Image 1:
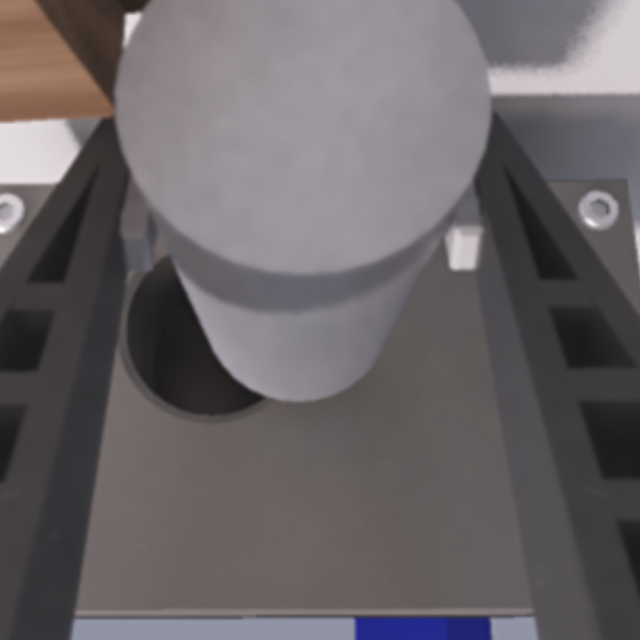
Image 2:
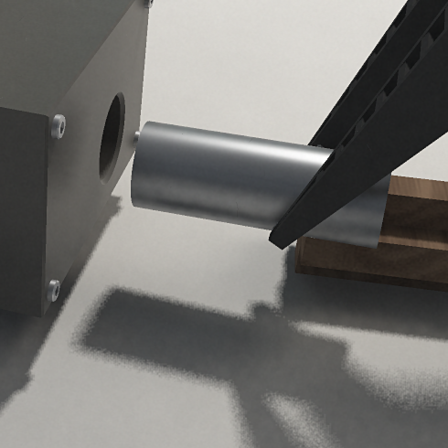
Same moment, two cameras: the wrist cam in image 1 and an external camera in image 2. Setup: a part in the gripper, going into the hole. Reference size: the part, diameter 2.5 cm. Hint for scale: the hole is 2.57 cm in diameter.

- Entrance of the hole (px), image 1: (214,322)
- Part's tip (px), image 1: (298,304)
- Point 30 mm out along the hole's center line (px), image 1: (193,264)
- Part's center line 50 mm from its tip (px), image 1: (301,180)
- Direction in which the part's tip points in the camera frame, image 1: [0.00, 0.36, 0.93]
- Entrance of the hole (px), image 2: (112,138)
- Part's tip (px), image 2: (142,164)
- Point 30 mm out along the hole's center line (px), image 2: (210,157)
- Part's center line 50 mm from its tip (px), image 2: (316,192)
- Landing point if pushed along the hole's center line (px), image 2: (101,156)
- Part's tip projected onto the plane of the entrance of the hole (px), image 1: (298,324)
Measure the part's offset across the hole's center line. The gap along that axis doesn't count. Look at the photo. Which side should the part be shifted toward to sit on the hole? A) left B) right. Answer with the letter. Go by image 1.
A
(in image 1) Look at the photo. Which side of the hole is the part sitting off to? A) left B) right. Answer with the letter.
B
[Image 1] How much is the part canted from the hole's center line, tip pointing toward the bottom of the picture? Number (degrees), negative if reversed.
-2
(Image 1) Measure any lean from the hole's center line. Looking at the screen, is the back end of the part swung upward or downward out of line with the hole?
downward
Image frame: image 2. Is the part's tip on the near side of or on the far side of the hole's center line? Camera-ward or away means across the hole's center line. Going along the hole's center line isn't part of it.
Near side
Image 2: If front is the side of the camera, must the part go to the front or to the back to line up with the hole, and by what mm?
To the back, 10.6 mm.
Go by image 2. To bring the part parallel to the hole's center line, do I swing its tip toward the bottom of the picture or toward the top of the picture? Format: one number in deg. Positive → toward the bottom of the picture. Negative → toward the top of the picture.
-1
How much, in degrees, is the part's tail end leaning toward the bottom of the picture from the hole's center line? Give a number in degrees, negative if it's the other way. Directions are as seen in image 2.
-1
